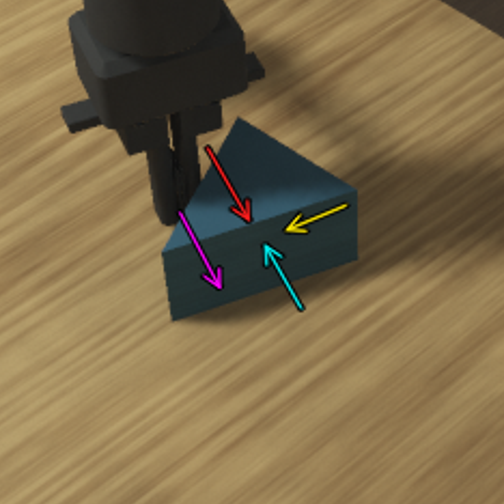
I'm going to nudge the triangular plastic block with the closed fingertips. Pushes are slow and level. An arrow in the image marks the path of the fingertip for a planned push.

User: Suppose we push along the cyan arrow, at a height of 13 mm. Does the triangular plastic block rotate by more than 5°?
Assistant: No.
